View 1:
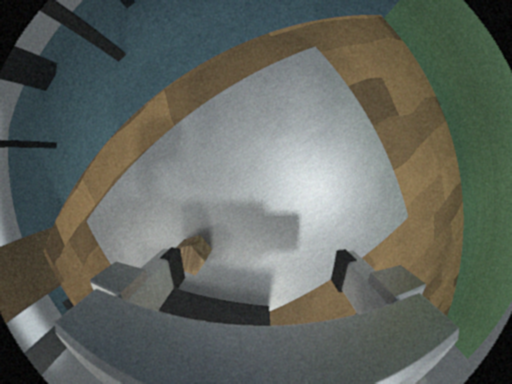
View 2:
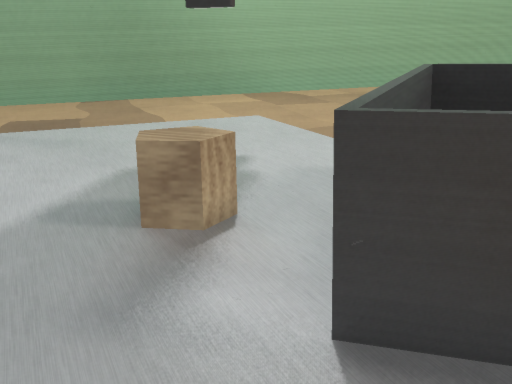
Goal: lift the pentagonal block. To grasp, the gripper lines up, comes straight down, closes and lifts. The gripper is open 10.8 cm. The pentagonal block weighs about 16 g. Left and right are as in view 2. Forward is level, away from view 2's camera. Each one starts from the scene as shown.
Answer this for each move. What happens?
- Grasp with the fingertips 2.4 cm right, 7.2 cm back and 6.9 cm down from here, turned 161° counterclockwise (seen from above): It's held firmly, and lifts cleanly.
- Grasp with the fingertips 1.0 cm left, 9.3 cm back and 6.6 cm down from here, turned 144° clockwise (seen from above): It slips out as the fingers close.
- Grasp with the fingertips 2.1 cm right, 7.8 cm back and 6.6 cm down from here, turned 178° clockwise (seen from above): It's held firmly, and lifts cleanly.
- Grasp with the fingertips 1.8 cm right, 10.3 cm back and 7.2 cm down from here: It's held firmly, and lifts cleanly.
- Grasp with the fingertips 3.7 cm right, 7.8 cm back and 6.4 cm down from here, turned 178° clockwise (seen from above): A finger catches its edge, and pushes it aside.
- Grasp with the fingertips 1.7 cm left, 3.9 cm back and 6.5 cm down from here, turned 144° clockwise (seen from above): A finger hits the pentagonal block on the way in.
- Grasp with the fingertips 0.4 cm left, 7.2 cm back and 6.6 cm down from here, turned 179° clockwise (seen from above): It's held firmly, and lifts cleanly.
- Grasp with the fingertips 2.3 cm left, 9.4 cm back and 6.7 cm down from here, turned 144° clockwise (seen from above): The fingers miss it, and close on air.
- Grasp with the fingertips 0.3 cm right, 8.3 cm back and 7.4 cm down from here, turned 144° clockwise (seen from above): It's held firmly, and lifts cleanly.
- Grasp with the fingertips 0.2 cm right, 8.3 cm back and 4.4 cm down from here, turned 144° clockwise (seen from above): The fingers miss it, and close on air.
